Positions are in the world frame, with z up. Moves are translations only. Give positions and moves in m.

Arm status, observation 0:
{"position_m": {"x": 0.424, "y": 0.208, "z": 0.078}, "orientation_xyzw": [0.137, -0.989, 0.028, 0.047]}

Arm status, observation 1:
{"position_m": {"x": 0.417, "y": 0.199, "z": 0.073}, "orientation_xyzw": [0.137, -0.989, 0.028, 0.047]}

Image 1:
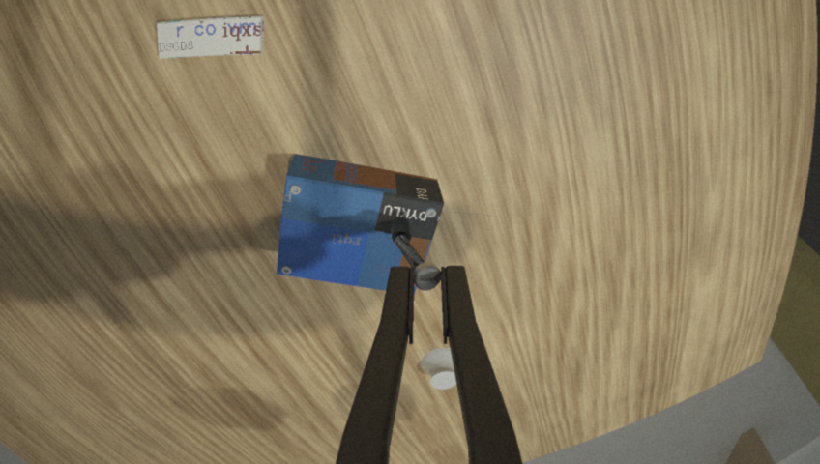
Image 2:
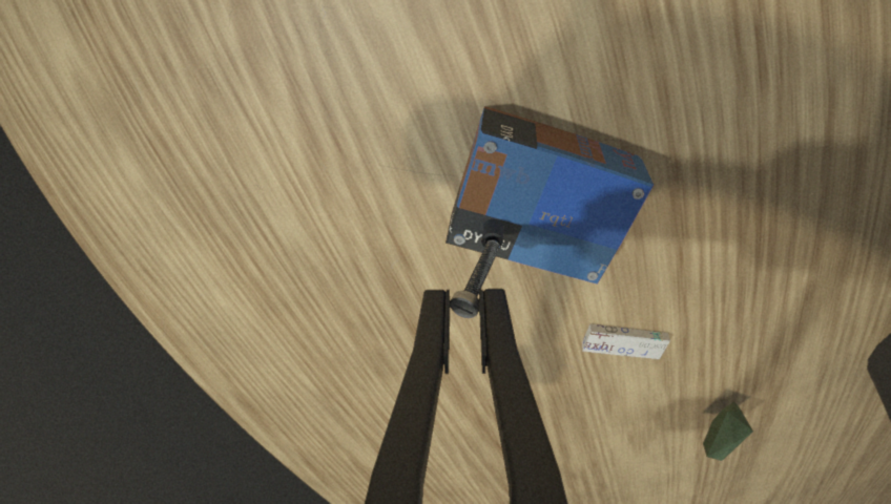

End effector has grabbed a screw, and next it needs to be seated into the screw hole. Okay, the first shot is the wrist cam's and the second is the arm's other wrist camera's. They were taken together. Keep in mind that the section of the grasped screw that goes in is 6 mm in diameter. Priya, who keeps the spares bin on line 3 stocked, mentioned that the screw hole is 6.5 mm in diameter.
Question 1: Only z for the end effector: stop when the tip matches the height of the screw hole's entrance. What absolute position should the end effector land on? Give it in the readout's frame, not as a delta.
{"x": 0.417, "y": 0.199, "z": 0.070}
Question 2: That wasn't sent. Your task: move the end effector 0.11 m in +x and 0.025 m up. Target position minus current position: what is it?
{"x": 0.110, "y": 0.000, "z": 0.025}
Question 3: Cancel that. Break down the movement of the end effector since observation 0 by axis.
{"x": -0.007, "y": -0.009, "z": -0.005}
